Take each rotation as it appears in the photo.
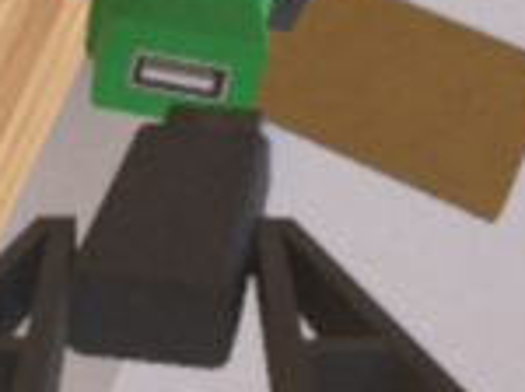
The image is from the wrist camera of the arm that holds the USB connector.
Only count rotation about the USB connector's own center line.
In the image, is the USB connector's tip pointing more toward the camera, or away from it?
Away
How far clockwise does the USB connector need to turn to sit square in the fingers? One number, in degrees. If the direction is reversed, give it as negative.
-1
